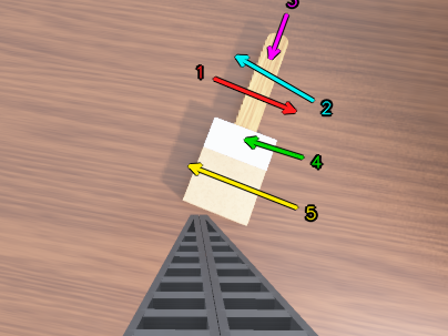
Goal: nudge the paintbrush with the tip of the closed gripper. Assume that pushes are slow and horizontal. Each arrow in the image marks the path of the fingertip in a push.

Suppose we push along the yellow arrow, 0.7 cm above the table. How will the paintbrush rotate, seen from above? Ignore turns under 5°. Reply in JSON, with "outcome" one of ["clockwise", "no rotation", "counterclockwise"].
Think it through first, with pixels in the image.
The push goes from [296, 207] to [190, 166].
In the image, it goes mostly left.
The center of mass is at [241, 138].
The push's line passes below the center of mass.
Pushing left, below the center of mass, turns it clockwise.
Answer: {"outcome": "clockwise"}
